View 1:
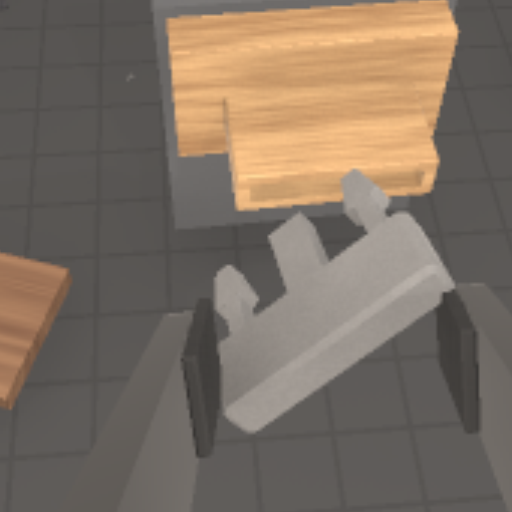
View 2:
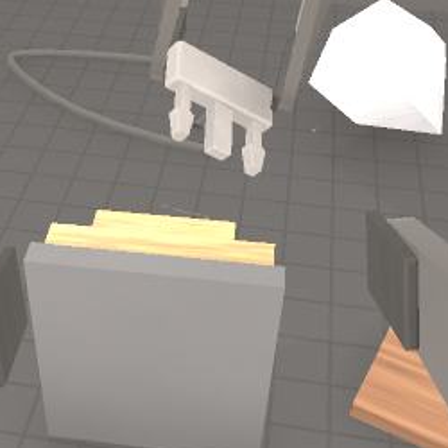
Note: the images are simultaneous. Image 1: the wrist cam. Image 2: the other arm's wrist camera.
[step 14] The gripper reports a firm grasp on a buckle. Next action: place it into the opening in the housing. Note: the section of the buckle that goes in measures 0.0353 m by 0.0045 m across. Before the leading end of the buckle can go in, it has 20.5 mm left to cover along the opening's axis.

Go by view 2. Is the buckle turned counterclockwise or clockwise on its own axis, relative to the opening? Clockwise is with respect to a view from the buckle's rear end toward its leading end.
Counterclockwise

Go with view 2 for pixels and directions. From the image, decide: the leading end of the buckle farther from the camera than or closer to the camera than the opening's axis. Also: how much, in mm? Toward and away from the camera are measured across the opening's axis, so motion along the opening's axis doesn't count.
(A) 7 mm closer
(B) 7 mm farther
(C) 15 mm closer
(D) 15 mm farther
C

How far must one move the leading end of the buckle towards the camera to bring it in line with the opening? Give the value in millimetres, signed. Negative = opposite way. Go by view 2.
-15

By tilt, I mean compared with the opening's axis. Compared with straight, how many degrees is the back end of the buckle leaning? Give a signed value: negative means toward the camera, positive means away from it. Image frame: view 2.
-19°

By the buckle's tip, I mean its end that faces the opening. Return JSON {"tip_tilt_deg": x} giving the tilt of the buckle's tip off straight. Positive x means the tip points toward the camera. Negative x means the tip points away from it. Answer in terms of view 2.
{"tip_tilt_deg": -19}

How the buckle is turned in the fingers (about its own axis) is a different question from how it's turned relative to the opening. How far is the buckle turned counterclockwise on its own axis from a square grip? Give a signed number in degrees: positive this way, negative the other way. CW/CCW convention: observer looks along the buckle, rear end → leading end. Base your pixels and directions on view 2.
+31

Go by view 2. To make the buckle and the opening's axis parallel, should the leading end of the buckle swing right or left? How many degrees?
5° left

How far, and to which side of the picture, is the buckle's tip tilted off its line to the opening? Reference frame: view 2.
5° to the right
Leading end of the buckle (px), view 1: (290, 230)
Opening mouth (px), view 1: (337, 186)
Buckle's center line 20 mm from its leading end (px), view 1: (316, 298)
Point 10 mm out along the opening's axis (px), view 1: (346, 224)
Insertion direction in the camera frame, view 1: [-0.14, -0.82, 0.56]
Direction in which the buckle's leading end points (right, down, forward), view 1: [-0.19, -0.58, 0.79]
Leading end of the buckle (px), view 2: (217, 154)
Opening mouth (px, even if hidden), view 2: (165, 228)
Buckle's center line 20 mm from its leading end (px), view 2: (219, 103)
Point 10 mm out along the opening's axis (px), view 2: (169, 207)
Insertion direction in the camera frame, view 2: [-0.15, 0.64, -0.76]
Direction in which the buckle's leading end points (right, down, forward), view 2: [-0.09, 0.85, -0.51]
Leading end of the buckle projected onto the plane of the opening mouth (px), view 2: (211, 196)
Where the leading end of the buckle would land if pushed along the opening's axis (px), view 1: (274, 144)
